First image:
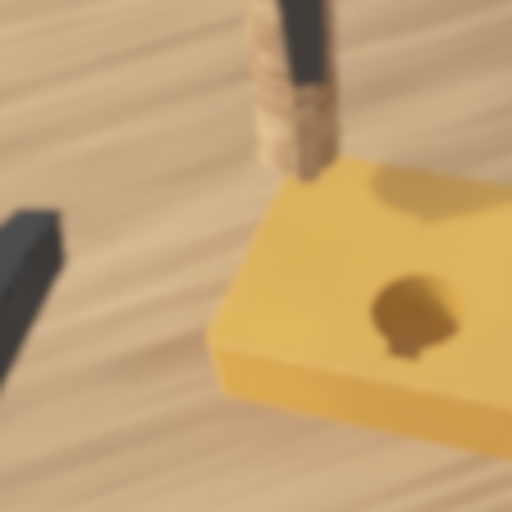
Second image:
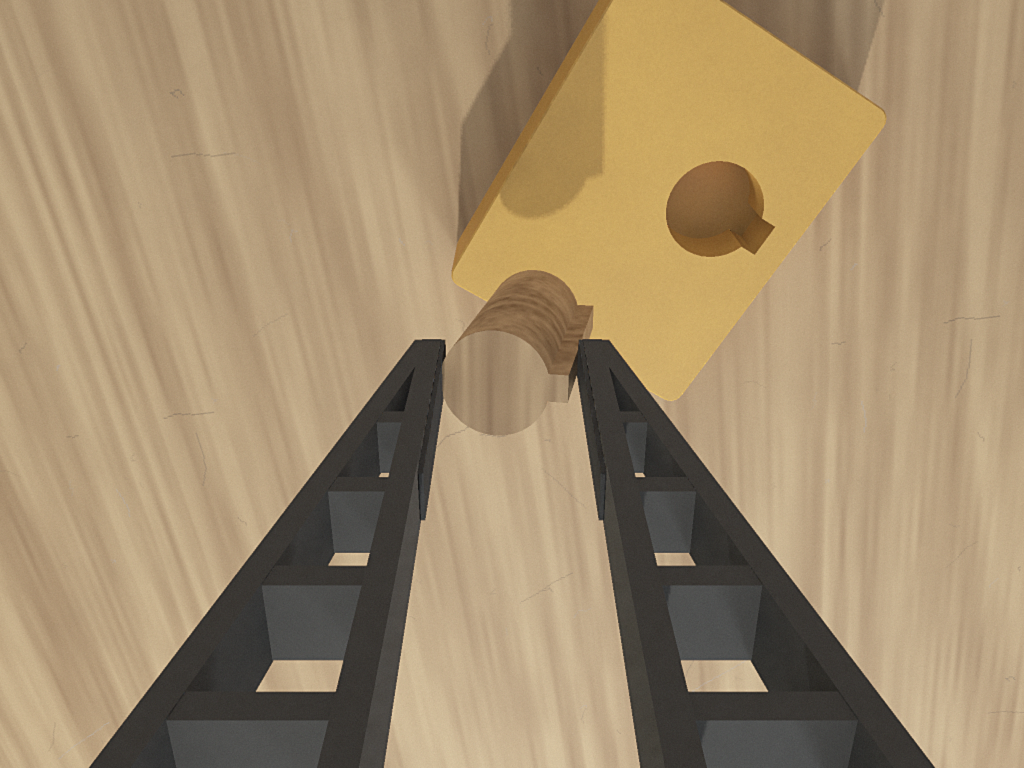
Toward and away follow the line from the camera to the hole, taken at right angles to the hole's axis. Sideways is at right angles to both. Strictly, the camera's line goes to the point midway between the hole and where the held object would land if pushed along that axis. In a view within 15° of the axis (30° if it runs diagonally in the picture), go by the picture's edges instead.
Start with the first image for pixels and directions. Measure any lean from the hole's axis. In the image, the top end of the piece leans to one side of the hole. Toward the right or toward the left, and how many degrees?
Toward the right, 4°
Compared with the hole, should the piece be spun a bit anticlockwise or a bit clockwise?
clockwise
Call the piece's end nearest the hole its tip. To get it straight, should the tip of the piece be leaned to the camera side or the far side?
Lean it 11° to the far side.
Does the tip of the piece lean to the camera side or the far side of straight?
It leans to the camera side, by 11°.
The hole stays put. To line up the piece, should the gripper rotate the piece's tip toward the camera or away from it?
Rotate the tip 11° away from the camera.
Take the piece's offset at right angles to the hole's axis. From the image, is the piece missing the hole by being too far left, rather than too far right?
Yes
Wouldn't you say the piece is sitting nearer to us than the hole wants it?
No
